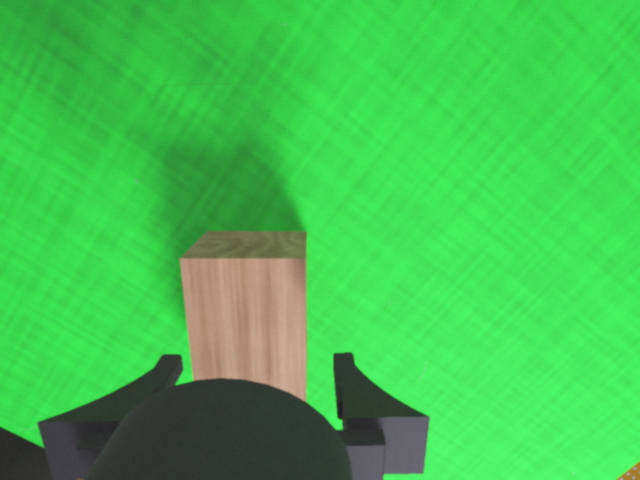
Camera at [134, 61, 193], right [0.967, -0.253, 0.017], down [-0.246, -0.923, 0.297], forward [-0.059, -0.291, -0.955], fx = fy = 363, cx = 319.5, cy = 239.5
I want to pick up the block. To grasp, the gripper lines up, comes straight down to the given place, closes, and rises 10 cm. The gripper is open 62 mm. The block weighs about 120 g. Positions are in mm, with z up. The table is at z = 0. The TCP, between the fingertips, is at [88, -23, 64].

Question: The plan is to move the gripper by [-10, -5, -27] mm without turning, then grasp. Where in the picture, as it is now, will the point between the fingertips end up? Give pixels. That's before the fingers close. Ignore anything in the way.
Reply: [249, 340]

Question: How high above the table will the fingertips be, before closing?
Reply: 37 mm

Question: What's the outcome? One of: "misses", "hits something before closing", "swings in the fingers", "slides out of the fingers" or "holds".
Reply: holds

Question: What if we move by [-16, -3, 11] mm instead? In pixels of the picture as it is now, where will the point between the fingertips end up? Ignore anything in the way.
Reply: [217, 394]

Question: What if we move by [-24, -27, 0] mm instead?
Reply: [225, 424]

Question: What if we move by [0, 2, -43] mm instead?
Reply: [268, 307]

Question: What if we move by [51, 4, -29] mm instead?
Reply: [365, 293]

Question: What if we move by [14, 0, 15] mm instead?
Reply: [288, 377]

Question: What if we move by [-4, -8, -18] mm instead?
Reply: [262, 353]

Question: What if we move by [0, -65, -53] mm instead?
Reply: [303, 395]

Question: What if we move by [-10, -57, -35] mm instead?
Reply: [281, 410]
